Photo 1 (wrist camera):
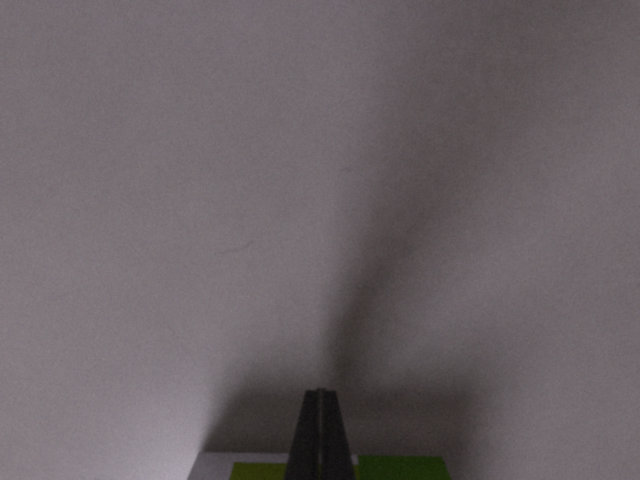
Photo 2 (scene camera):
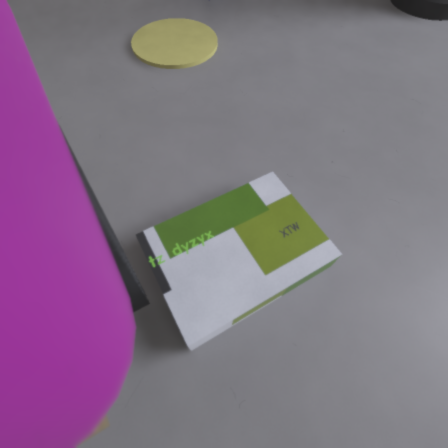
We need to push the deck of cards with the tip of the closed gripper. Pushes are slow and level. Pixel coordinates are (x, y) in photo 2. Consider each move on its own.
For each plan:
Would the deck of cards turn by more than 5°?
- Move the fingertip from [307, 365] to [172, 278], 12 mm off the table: Yes.
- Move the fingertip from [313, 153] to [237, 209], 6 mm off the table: Yes.
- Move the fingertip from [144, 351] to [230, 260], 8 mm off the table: No.
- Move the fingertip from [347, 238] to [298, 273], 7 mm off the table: Yes.
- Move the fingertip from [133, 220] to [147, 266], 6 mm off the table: Yes.
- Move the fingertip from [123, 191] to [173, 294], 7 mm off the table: Yes.
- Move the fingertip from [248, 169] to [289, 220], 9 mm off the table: Yes.
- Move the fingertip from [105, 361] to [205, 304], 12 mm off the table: Yes.
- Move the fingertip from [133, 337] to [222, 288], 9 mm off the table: Yes.
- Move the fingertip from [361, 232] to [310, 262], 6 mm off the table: Yes.
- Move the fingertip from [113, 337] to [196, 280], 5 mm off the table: No.
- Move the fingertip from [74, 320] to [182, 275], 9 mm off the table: No.
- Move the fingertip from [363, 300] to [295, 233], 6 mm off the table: Yes.
